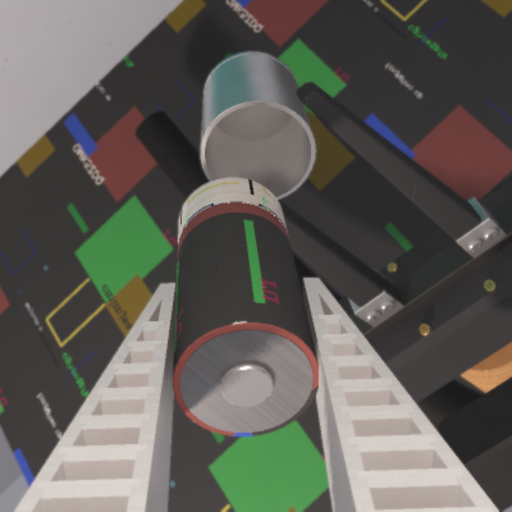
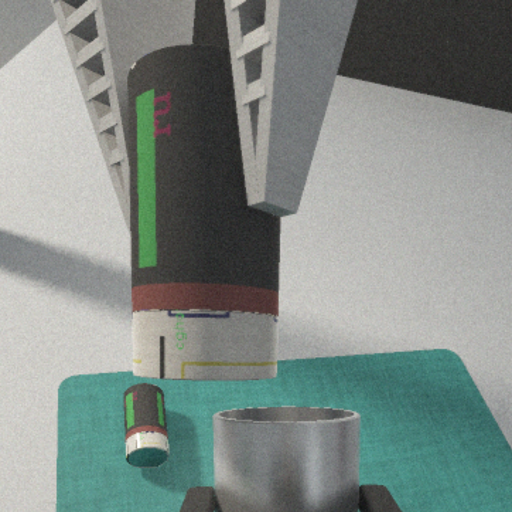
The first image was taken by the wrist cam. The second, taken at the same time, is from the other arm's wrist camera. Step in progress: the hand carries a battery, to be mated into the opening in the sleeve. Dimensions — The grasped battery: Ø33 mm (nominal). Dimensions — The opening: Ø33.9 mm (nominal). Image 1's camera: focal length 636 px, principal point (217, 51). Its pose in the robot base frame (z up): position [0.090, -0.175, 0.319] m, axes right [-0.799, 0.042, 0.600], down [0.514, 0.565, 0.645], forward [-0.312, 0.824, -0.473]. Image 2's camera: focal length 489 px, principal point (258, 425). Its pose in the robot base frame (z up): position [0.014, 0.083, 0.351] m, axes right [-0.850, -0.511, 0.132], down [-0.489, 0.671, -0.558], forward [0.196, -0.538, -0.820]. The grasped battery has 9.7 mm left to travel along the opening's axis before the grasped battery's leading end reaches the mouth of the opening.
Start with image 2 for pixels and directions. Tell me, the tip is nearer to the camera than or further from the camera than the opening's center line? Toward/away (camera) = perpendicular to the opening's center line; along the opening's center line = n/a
Nearer

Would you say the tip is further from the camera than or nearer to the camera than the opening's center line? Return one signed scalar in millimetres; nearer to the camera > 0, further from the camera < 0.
7.7

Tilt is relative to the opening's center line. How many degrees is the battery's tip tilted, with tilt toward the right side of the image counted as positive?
-2°

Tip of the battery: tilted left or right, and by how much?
Left by 2°

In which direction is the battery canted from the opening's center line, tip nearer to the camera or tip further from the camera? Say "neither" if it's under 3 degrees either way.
neither

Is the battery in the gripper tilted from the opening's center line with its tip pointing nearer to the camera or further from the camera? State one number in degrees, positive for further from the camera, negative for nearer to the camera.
1
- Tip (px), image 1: (231, 222)
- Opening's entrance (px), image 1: (258, 154)
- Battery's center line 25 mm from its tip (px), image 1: (236, 275)
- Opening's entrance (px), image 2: (285, 413)
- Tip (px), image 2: (206, 376)
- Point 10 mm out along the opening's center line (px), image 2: (285, 373)
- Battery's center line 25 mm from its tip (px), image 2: (206, 264)
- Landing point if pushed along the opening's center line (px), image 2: (207, 417)
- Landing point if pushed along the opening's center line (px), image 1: (230, 205)
